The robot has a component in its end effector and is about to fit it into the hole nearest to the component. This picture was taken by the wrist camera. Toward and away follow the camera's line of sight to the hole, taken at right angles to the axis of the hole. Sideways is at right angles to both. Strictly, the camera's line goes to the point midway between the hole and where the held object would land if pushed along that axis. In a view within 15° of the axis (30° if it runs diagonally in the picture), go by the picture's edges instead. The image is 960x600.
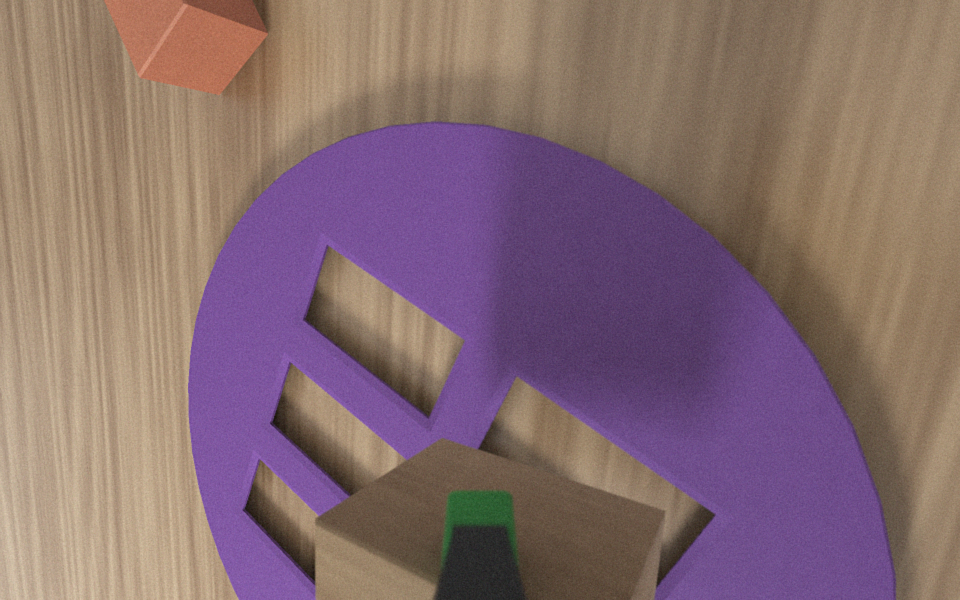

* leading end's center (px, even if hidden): [537, 521]
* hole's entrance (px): [580, 483]
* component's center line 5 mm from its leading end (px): [525, 537]
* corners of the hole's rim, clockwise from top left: [514, 376], [715, 517], [650, 597], [472, 456]
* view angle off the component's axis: 39 degrees
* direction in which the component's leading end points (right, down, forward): [0.51, -0.13, 0.85]
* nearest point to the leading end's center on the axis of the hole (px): [555, 521]
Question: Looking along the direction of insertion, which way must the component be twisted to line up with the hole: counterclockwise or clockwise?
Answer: clockwise
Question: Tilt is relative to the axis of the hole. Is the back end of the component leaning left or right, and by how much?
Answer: Left, 2°
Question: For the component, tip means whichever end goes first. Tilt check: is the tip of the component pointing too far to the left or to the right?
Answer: right
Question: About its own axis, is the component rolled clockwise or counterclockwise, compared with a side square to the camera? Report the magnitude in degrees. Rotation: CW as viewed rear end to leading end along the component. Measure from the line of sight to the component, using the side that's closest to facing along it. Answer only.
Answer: counterclockwise, 29 degrees
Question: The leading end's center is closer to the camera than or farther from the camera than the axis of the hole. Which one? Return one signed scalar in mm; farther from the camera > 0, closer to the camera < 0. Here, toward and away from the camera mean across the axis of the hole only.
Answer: 2
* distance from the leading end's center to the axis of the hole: 3 mm
